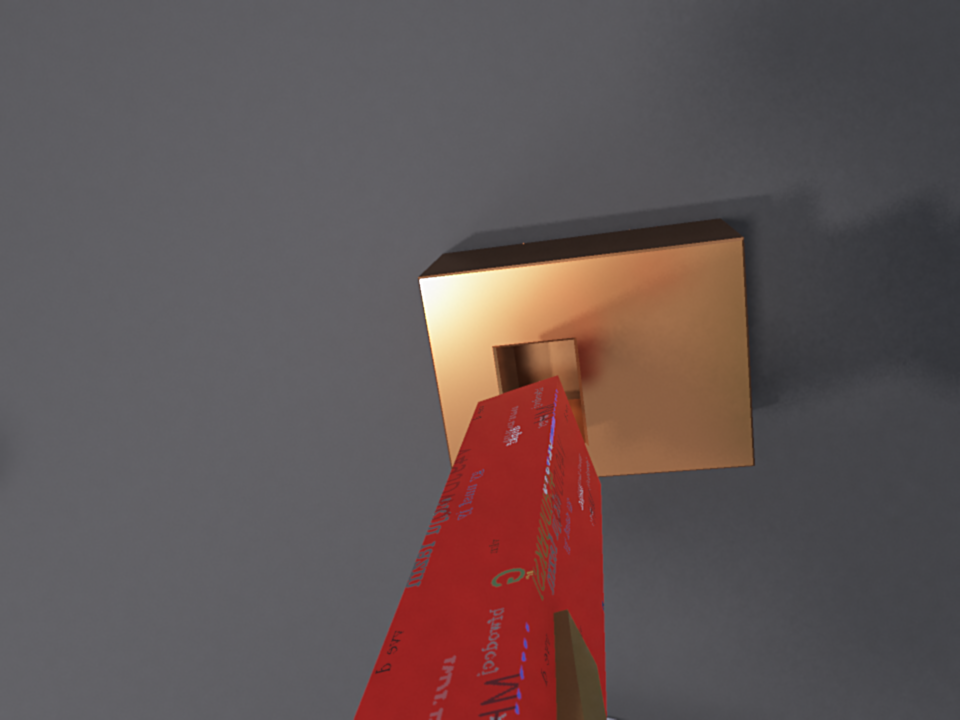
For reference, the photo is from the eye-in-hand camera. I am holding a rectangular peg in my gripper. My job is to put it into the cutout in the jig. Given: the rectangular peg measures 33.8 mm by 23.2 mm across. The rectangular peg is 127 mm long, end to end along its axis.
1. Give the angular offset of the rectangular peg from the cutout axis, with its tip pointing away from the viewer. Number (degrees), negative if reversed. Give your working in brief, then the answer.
If it were straight, the rectangular peg would be seen about 24° from end-on
It's seen about 24° from end-on
Its tail end leans 24 - 24 = 0°
Answer: 0

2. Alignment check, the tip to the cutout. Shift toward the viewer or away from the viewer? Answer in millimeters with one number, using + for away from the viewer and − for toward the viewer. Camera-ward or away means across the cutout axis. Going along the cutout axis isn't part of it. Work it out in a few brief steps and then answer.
Tip at (539, 443), cutout at (541, 396)
Gap along the axis ≈ 43.1 mm
Pushed straight in, it lands at (548, 389)
Its miss has a component of 8.1 px toward the viewer
Scale that way ≈ 2.86 px/mm
Offset = 8.1 / 2.86 = 2.8 mm
Answer: 2.8

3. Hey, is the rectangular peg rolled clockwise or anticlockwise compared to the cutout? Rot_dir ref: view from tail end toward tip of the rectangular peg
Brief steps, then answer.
Across its tip, its midline runs from (500, 455) to (579, 430)
Matched to the cutout, that would run from (498, 446) to (582, 440)
So it's rolled about 14° anticlockwise
Answer: Anticlockwise
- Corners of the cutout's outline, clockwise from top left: (495, 348), (573, 340), (585, 443), (510, 449)
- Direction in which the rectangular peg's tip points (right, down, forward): [0.14, -0.31, 0.94]
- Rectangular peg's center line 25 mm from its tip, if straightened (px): (533, 485)
